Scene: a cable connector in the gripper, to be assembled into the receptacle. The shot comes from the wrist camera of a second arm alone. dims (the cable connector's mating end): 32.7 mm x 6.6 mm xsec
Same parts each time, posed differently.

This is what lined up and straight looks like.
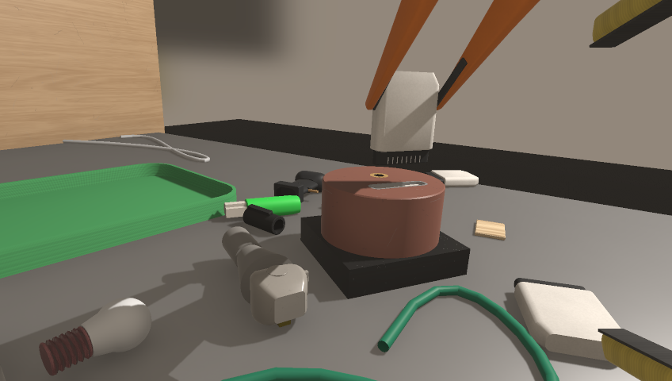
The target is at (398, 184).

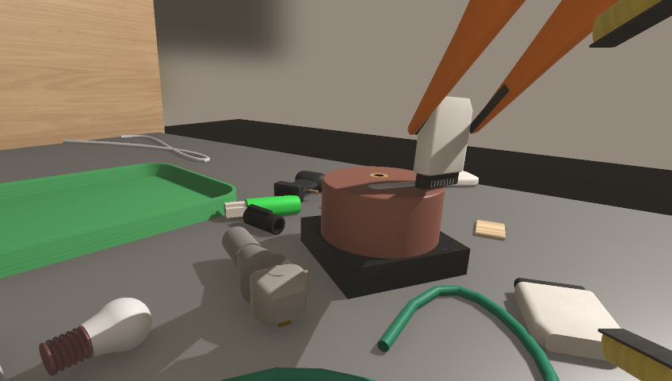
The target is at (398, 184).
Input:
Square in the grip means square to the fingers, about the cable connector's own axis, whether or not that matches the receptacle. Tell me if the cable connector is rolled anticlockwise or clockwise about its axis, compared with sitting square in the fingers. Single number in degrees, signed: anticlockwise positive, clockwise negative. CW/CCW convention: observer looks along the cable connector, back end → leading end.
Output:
17
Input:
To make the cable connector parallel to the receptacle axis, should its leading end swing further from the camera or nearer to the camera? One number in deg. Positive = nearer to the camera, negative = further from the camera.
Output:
-3
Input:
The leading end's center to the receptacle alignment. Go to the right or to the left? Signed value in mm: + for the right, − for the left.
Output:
-20.3
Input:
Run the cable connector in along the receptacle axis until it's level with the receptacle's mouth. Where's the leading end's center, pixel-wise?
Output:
(436, 186)
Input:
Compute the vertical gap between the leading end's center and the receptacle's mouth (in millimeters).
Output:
1.1

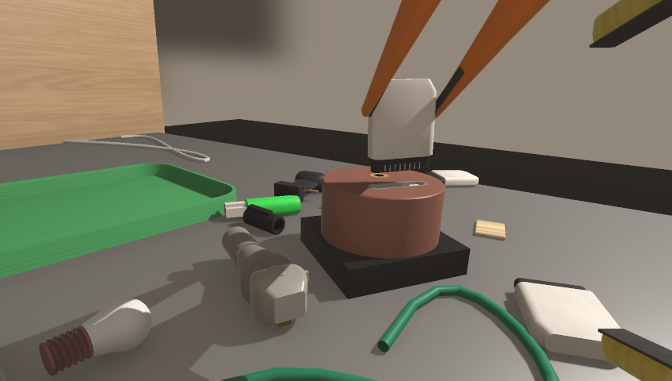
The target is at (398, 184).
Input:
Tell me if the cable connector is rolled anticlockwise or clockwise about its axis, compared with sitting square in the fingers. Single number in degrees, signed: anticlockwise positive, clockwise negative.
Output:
-8
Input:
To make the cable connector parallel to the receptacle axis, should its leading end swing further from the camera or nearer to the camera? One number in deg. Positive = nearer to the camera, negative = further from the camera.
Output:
2
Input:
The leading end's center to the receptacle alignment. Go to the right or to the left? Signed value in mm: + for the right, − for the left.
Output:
0.0
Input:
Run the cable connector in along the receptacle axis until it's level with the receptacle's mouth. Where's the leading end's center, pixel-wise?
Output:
(398, 184)
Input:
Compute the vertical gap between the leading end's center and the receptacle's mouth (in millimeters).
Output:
8.6

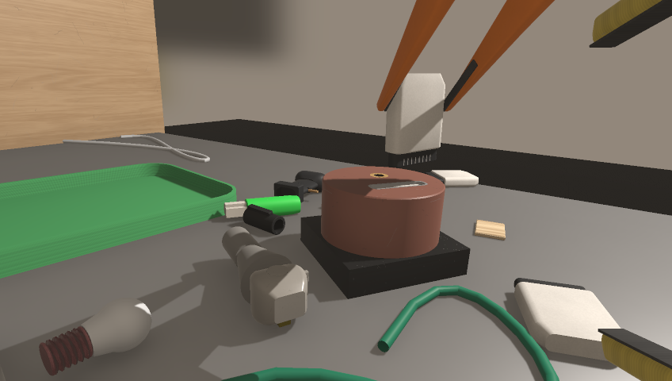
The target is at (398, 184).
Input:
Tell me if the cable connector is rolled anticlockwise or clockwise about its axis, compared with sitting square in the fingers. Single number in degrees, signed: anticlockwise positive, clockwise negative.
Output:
11
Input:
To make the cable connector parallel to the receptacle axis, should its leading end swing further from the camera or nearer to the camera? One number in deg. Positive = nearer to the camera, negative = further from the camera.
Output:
1
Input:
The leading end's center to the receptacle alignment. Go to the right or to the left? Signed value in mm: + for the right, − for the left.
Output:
-6.4
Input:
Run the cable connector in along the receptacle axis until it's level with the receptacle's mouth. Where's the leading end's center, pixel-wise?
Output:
(410, 183)
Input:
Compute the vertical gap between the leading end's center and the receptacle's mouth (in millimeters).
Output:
11.8

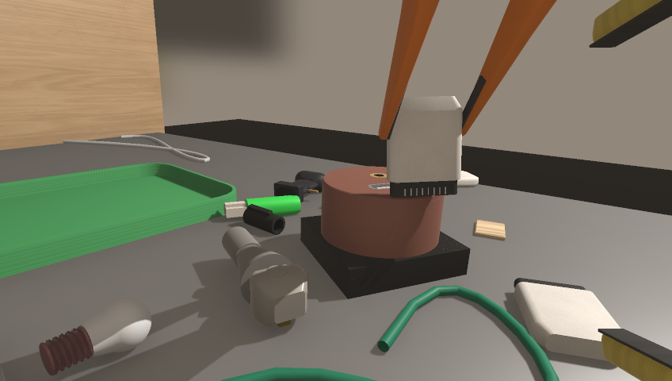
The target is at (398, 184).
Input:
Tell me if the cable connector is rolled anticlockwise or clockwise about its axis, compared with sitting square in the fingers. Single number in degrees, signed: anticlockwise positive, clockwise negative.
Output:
-12
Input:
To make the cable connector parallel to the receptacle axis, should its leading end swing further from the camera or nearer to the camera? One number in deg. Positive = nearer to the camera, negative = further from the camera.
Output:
-6
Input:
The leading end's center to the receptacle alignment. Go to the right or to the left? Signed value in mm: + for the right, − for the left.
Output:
-13.0
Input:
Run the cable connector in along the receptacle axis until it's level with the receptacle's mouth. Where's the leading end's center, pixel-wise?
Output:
(423, 197)
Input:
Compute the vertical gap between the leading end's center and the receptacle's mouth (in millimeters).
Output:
1.4

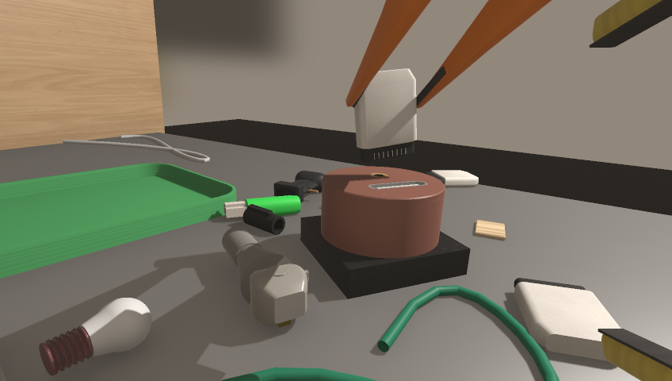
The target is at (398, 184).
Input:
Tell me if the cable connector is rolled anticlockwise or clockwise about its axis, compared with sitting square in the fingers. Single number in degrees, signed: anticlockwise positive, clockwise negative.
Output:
0
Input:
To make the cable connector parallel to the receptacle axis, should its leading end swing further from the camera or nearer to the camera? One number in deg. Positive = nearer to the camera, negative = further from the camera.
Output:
4
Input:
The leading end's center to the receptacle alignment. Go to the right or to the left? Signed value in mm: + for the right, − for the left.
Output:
7.3
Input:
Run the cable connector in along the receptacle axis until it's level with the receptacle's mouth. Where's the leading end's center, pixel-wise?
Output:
(385, 178)
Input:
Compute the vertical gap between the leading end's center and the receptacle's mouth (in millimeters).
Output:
12.8

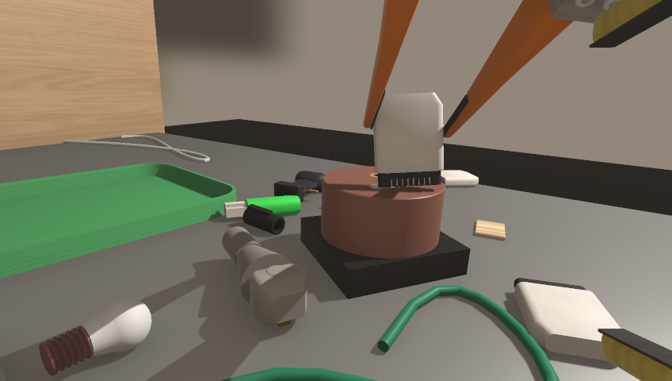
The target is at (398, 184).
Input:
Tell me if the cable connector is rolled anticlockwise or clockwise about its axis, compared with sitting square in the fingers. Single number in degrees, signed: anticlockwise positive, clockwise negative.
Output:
-2
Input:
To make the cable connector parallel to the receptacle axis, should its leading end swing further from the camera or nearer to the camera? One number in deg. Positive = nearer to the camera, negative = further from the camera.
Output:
-9
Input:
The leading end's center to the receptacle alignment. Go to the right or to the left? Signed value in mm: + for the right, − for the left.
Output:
-5.8
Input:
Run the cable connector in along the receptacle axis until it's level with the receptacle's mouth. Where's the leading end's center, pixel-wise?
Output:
(409, 189)
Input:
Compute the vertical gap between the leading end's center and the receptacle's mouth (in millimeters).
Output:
2.1

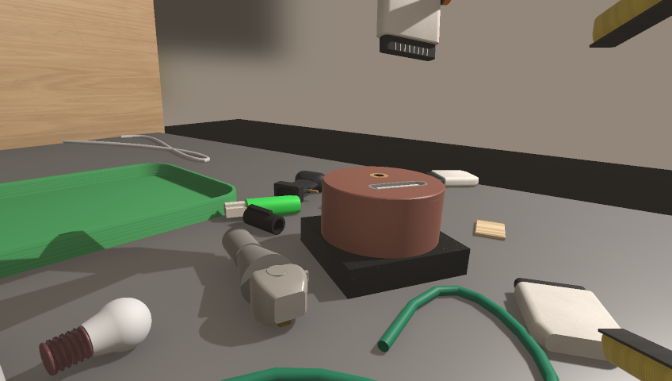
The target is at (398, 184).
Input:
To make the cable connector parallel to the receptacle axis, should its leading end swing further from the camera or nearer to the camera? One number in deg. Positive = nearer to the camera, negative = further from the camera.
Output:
-13
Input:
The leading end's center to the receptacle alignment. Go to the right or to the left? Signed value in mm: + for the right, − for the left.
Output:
1.0
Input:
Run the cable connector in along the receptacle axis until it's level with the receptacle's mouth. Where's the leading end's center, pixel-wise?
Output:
(397, 180)
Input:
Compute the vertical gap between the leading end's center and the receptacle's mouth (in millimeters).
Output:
66.8
